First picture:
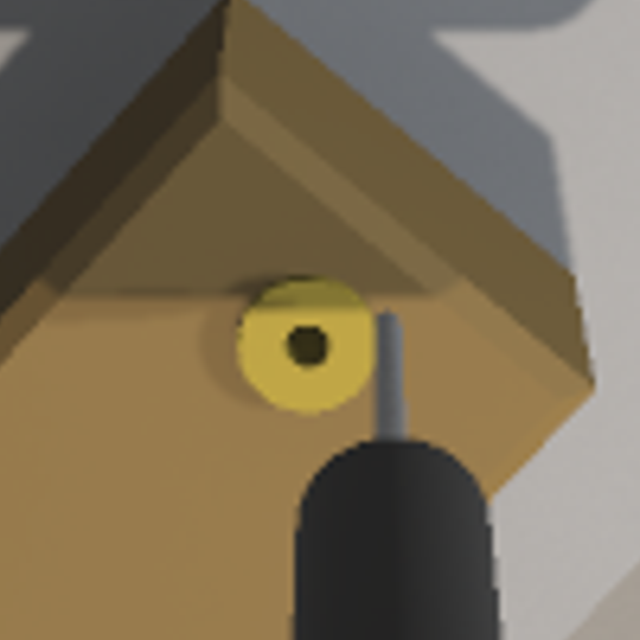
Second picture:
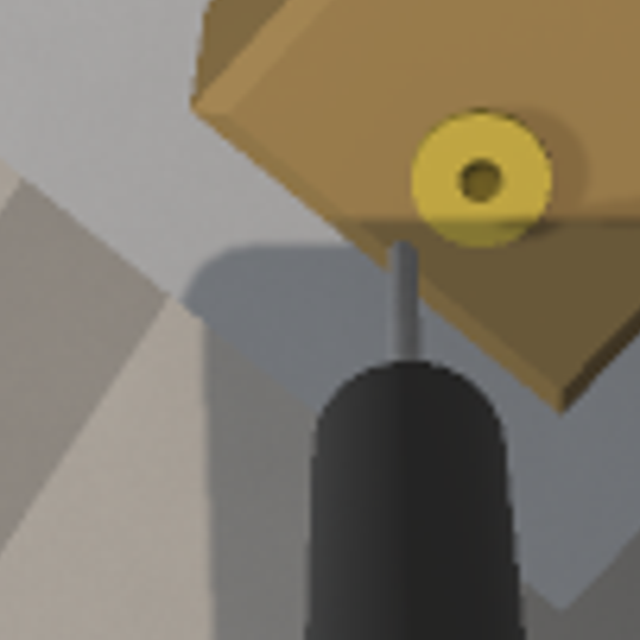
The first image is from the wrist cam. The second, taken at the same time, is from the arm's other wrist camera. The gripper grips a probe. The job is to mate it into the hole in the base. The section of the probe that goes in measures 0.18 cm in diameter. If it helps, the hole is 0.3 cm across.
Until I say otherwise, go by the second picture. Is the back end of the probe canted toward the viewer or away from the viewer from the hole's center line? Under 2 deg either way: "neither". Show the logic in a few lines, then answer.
If it were straight, the probe would be seen about 19° from end-on
It's seen about 18° from end-on
Its back end leans 19 - 18 = 1° toward the viewer, so its tip points away from the viewer
Answer: neither

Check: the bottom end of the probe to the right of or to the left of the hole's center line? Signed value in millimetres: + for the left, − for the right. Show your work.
Tip at (402, 241), hole at (481, 181)
Gap along the axis ≈ 2.7 mm
Pushed straight in, it lands at (402, 227)
Its miss has a component of 82.1 px to the left
Scale that way ≈ 15.22 px/mm
Offset = 82.1 / 15.22 = 5.4 mm
Answer: +5.4

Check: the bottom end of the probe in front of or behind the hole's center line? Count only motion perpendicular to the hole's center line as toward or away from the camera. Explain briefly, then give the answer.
The second picture: tip at (402, 241), hole at (481, 181)
The first picture: tip at (386, 312), hole at (307, 346)
Let g be the gap along the axis, d the offset away from the second picture's camera, and s the offset to the right in the second picture
s ≈ -5.4 mm
In the second picture it looks 3.4 mm out along the axis: 0.31 g + 0.95 d + 0.03 s = 3.4
In the first picture it looks -2.4 mm out along the axis: 0.32 g - 0.94 d + 0.1 s = -2.4
Solving: g = 2.7 mm, d = 2.9 mm
Answer: Behind
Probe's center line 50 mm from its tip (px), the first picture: (396, 623)
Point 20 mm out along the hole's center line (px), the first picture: (303, 451)
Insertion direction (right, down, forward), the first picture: [0.01, -0.28, 0.96]
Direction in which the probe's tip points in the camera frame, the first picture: [0.01, -0.29, 0.96]
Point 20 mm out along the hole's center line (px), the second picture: (491, 284)
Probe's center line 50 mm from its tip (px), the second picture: (412, 544)
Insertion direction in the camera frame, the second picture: [0.01, -0.30, 0.95]
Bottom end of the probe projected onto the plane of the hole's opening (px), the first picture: (386, 299)
